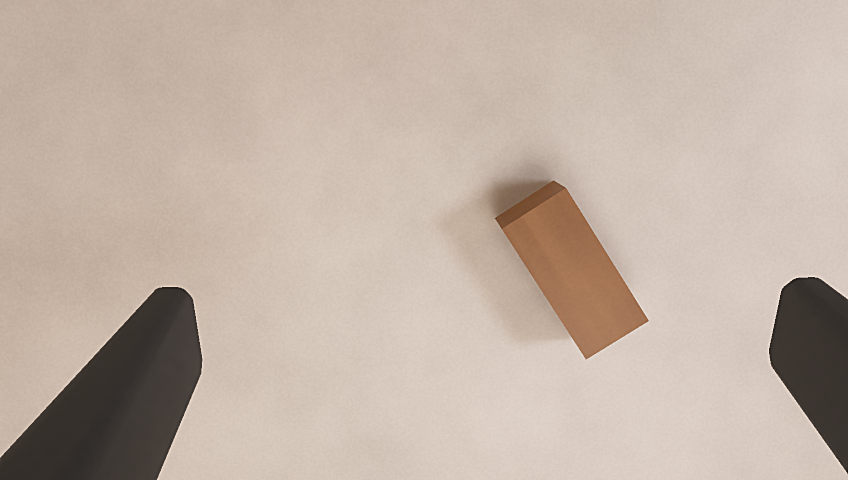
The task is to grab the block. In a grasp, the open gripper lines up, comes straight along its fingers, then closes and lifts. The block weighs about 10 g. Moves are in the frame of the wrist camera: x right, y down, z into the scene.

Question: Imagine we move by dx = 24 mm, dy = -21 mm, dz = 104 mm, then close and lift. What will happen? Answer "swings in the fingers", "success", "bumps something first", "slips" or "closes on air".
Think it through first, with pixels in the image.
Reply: Open fingertips: [390, 212] and [695, 207]
Their height above the table: 9 mm
Way in: clear.
The fingers overlap it by 12 mm from their tips.
Width at the pads: 27 mm
Once gripped, the pads press on it about 5° from head-on.
Weight: about 10 g
Center of mass: [569, 267]
The pads can hold that.
Answer: success

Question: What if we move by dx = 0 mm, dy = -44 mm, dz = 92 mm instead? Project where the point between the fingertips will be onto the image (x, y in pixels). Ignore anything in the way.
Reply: [459, 123]

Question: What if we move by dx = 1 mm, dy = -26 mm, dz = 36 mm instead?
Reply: [477, 170]

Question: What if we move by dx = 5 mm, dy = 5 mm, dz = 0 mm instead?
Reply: [522, 359]

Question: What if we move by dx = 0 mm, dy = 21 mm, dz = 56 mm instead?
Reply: [466, 391]

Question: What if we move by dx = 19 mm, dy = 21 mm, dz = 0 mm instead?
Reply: [613, 468]

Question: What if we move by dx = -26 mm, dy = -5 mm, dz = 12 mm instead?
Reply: [323, 284]
